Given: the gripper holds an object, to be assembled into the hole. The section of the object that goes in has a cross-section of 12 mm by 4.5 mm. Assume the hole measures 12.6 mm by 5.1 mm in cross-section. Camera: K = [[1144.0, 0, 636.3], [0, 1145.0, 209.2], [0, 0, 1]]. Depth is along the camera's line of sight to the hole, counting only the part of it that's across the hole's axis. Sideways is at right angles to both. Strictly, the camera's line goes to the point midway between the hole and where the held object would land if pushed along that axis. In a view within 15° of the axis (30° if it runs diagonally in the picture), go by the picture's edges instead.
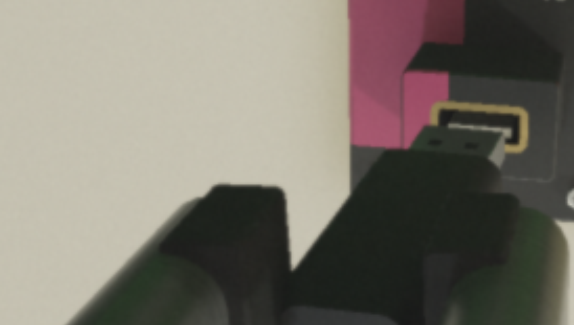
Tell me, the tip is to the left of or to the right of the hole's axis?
Left
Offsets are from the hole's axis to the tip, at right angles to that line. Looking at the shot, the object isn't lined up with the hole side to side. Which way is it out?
Left
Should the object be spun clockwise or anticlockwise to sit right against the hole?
clockwise
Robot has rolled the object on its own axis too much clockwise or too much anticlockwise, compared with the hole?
anticlockwise
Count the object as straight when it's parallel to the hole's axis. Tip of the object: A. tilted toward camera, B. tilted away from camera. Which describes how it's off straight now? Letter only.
A
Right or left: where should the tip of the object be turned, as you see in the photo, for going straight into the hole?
left
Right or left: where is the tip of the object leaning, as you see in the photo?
right
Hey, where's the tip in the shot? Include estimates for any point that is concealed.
[464, 140]
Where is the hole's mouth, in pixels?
[479, 127]
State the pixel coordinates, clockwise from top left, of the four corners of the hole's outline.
[438, 107], [521, 114], [519, 145], [437, 139]
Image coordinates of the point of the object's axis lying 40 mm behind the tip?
[370, 291]
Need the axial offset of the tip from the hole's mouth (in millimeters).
8.4 mm
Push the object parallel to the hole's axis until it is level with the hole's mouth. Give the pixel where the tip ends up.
[472, 123]
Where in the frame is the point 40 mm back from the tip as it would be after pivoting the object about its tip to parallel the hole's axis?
[419, 253]
